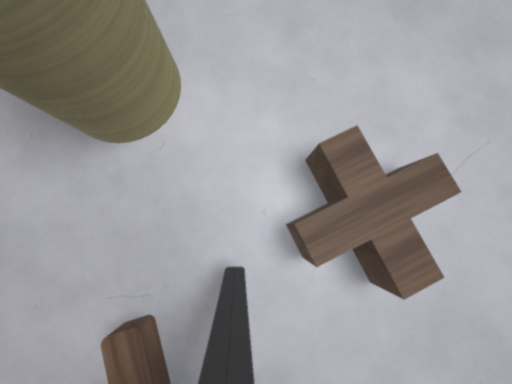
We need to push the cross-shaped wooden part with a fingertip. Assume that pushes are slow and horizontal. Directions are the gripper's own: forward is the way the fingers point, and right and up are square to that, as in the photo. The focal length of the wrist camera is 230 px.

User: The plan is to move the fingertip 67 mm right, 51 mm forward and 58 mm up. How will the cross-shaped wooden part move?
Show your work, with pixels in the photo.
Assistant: The push goes from [235, 269] to [345, 136].
In the photo, it goes mostly up.
The center of mass is at [364, 209].
The push's line passes left of the center of mass.
Pushing up, left of the center of mass, turns it clockwise.
Answer: It slides, and turns clockwise by about 50° (seen from above).
